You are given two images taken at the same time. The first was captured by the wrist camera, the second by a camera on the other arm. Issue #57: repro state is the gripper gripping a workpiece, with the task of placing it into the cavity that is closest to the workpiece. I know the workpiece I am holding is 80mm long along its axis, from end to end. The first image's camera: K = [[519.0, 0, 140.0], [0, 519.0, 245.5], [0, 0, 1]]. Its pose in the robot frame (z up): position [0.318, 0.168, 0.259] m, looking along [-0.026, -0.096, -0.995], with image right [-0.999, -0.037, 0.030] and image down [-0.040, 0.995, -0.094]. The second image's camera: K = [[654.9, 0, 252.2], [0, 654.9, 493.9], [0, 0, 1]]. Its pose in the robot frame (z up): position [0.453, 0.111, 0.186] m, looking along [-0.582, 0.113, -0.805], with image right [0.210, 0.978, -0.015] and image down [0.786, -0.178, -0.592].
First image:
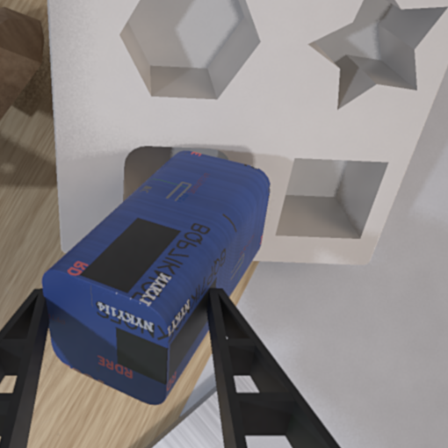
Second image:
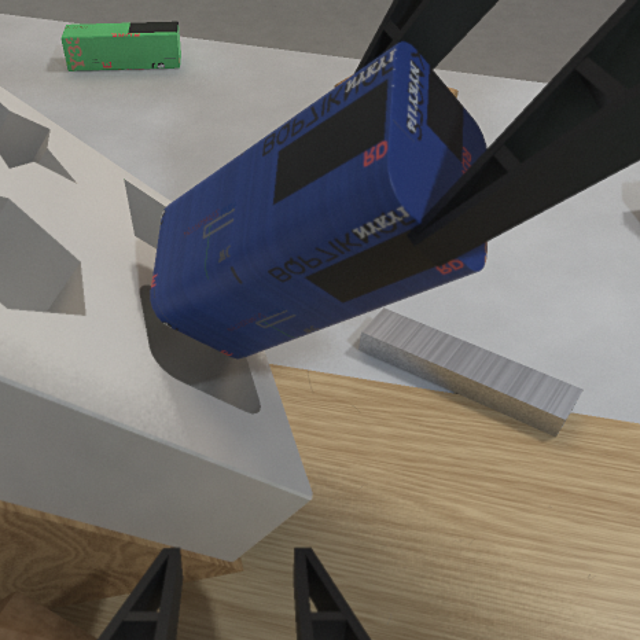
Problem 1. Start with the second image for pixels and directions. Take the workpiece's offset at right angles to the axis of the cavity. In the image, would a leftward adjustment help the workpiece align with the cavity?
No

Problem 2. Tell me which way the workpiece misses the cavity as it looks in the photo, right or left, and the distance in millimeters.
Left, 11.2 millimeters

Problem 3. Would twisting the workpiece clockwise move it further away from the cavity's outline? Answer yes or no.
No

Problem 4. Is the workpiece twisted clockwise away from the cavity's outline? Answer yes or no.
No

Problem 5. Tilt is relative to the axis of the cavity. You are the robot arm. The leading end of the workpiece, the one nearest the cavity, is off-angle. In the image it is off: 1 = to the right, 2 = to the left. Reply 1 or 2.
2

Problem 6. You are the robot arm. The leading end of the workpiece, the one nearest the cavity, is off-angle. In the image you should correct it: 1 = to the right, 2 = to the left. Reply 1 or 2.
1

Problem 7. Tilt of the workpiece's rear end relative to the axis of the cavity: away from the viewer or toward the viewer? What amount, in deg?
24.7° toward

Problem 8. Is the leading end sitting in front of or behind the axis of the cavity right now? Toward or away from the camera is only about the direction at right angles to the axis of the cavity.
Behind
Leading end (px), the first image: (216, 204)
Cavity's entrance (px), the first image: (174, 194)
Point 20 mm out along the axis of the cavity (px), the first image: (177, 221)
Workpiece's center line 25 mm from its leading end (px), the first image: (188, 237)
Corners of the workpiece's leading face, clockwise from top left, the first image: (172, 146), (273, 170), (258, 259), (169, 231)
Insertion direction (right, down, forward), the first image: [0.00, -0.60, 0.80]
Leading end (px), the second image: (208, 283)
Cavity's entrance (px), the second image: (201, 349)
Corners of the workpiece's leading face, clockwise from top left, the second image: (164, 193), (260, 256), (248, 366), (146, 316)
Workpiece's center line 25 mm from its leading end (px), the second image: (265, 253)
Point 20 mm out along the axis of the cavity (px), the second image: (243, 302)
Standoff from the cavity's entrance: 1.26 cm
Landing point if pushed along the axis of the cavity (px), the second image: (184, 312)
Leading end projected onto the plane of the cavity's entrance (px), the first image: (212, 187)

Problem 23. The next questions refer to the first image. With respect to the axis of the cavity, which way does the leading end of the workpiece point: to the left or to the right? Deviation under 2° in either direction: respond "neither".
Right

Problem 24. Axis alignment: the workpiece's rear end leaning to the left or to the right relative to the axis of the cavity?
Left

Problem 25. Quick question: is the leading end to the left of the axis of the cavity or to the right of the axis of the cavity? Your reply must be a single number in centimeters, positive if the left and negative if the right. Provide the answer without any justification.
-1.56
